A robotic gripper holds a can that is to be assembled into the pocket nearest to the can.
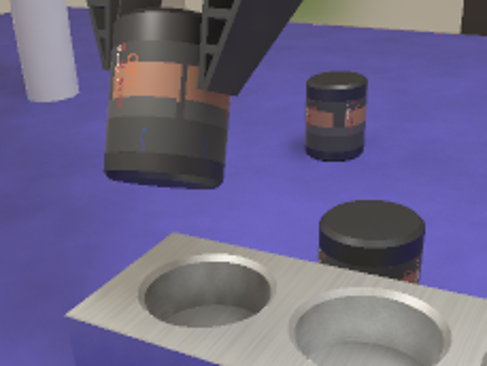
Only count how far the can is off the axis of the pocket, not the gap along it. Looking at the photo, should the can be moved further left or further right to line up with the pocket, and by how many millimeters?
Further right, 11.5 mm
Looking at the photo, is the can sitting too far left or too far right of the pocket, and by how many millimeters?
Too far left, 11.5 mm
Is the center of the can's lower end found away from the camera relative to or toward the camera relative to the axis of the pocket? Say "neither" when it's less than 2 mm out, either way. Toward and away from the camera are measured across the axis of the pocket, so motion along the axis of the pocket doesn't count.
Away
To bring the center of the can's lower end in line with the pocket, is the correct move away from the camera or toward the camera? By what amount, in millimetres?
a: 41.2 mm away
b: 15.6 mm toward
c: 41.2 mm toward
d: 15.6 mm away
b
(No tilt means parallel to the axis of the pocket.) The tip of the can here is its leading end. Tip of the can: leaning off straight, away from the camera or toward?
Toward
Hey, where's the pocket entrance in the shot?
(207, 287)
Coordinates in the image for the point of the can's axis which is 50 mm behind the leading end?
(175, 33)
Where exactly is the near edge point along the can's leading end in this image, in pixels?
(166, 179)
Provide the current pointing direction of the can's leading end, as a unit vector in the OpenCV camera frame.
[-0.08, 0.99, 0.08]
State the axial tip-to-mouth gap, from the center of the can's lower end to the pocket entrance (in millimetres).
33.5 mm
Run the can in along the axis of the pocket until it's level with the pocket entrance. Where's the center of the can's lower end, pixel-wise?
(172, 268)
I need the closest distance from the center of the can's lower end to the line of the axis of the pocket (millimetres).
19.4 mm
